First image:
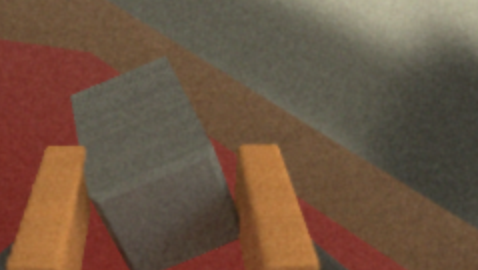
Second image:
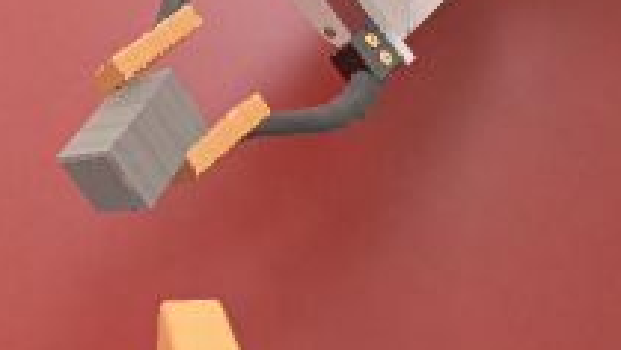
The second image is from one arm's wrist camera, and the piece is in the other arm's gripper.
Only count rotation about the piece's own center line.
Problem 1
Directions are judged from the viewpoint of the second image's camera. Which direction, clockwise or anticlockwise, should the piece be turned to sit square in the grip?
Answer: Anticlockwise

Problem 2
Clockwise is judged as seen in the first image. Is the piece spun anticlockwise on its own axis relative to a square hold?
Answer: Yes

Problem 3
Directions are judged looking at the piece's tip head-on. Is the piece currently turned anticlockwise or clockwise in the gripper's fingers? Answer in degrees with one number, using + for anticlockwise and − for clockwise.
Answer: -19.4

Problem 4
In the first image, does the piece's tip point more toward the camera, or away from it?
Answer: Away

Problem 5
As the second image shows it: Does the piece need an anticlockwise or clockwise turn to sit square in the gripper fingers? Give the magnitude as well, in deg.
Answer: Anticlockwise, 19.4 deg
